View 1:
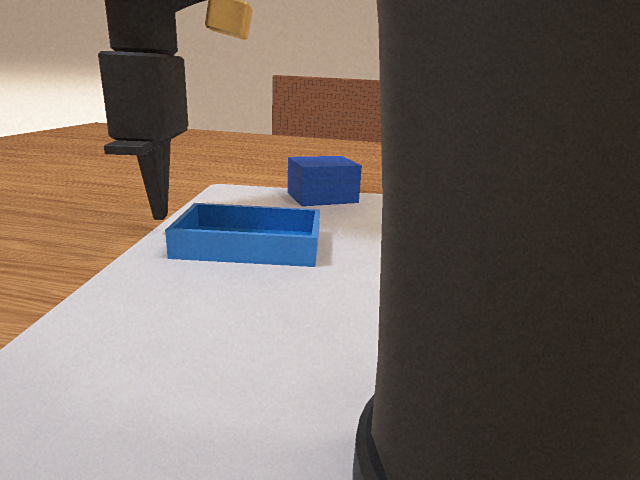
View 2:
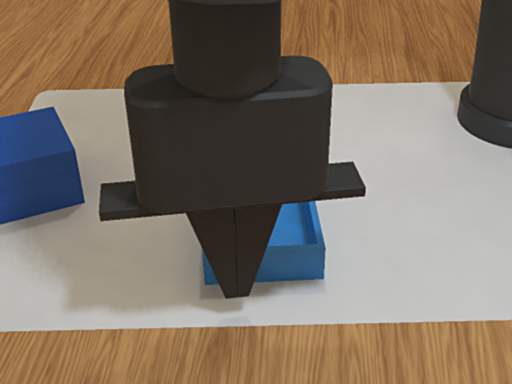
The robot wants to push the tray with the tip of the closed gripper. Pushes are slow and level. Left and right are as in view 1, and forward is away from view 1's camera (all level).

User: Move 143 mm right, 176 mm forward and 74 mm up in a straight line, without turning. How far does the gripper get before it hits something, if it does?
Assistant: All the way
